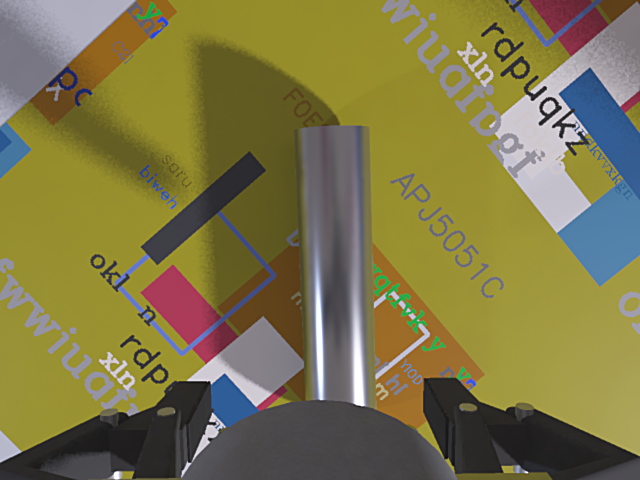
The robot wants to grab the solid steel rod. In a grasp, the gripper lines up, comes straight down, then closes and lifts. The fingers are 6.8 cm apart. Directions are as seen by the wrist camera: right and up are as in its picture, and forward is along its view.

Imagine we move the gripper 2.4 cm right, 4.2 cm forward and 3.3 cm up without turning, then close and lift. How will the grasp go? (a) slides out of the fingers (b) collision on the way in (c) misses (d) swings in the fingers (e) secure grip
e

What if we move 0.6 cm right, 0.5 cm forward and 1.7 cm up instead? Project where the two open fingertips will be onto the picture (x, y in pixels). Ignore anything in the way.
(231, 340) and (436, 338)
